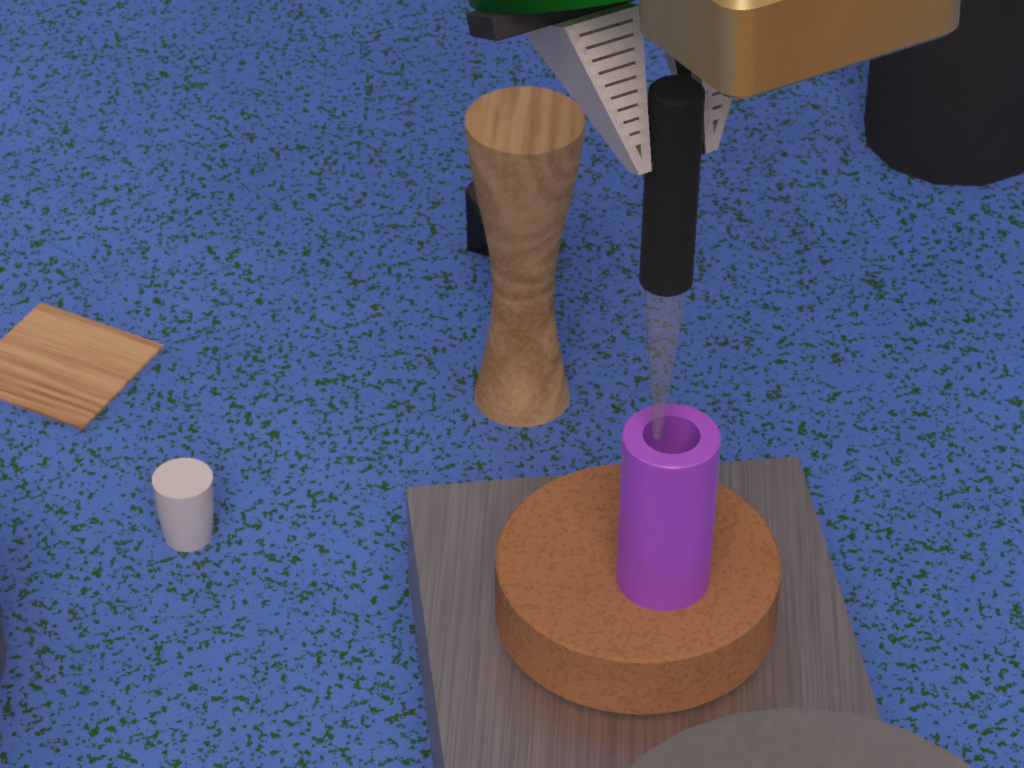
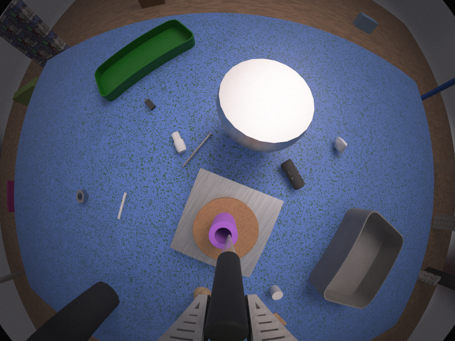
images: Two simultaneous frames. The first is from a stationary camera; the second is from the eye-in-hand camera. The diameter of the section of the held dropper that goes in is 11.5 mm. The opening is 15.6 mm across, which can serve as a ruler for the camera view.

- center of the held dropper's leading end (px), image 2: (229, 235)
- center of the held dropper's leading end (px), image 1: (656, 436)
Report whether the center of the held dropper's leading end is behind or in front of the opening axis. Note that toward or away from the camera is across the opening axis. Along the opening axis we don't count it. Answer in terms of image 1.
in front
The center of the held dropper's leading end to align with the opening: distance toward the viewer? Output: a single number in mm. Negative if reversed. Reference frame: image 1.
-3.8
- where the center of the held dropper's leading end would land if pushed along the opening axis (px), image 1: (656, 443)
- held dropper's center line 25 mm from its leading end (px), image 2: (228, 245)
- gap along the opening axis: 2.5 mm
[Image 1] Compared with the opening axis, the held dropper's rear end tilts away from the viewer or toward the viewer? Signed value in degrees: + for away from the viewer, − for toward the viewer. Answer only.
2
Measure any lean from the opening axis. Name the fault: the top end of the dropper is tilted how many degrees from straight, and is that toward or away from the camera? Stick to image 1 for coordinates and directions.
2 degrees away from the camera
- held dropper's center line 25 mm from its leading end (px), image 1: (661, 362)
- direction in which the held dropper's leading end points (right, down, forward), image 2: [0.02, 0.07, 1.00]
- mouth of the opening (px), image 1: (671, 434)
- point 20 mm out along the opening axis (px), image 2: (222, 242)
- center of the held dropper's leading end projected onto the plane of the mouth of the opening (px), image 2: (229, 234)
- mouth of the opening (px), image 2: (223, 235)
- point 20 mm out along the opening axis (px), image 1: (675, 377)
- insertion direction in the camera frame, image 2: [0.00, 0.09, 1.00]
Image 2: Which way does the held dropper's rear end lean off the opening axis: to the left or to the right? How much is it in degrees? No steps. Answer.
1° left
